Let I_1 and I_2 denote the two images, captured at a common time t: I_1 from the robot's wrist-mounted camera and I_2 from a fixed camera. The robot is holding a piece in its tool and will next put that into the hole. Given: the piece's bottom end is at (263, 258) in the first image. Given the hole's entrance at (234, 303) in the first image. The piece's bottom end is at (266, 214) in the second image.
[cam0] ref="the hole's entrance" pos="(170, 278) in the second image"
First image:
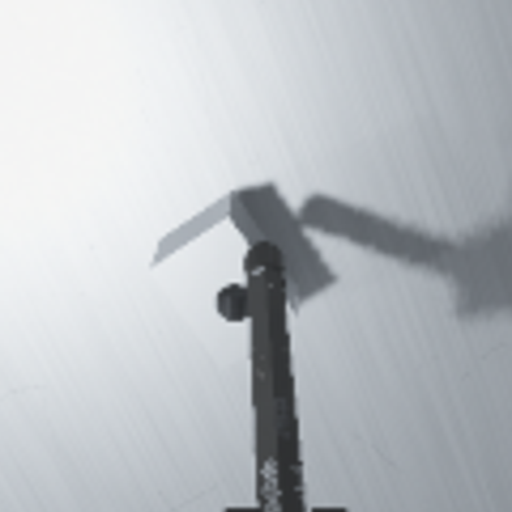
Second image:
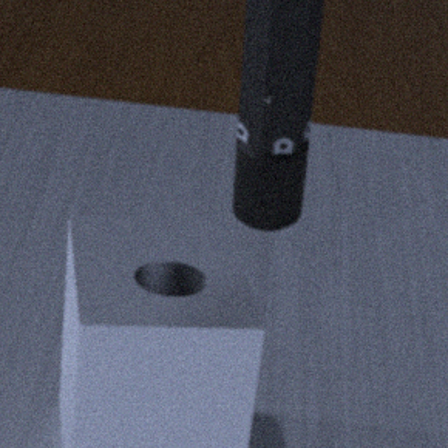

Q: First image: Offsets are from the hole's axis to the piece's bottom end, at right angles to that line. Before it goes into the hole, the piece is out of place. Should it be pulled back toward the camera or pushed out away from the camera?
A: Pushed out

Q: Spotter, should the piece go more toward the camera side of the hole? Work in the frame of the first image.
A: No

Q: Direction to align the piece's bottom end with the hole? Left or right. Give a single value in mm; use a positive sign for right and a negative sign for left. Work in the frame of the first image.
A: -7

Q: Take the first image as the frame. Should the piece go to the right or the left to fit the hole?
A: It should go to the left.

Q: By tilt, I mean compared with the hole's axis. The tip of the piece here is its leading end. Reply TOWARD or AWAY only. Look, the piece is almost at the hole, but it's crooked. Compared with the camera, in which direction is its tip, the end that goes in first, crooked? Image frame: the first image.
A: TOWARD

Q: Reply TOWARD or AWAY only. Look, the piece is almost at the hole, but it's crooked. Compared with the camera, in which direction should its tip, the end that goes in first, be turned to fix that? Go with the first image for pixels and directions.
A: AWAY
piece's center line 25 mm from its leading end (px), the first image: (267, 305)
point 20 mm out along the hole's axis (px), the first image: (232, 326)
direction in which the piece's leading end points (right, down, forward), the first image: [-0.05, -0.64, 0.77]
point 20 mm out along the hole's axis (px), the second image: (183, 152)
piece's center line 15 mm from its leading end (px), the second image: (274, 129)
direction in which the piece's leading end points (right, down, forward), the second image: [-0.02, 0.71, 0.70]
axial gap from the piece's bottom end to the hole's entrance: 7 mm
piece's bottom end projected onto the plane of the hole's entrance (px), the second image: (260, 257)
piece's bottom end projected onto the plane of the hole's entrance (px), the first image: (263, 251)

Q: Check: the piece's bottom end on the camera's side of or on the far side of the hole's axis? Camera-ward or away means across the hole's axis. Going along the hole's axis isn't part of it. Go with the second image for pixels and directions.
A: far side

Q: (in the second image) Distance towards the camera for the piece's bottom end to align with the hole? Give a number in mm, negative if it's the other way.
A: 10

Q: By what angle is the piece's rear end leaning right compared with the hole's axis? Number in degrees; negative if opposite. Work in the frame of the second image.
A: -3
